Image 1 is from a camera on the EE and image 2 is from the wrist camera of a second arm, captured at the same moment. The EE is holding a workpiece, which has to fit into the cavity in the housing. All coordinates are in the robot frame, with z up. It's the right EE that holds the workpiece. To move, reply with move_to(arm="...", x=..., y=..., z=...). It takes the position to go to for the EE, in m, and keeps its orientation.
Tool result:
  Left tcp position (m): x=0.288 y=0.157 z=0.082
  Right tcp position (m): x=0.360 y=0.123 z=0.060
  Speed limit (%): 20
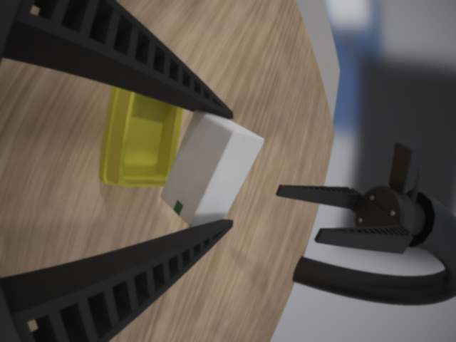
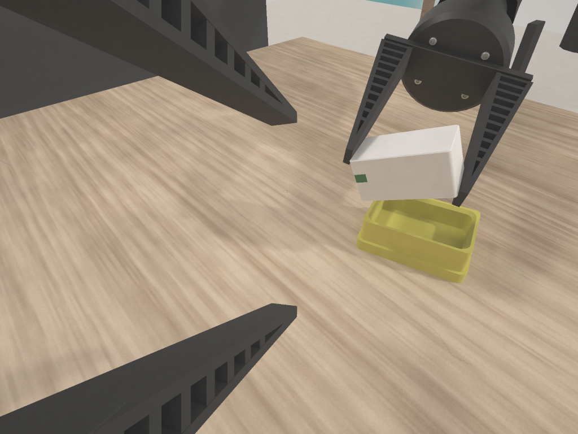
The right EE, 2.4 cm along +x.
move_to(arm="right", x=0.384, y=0.123, z=0.060)
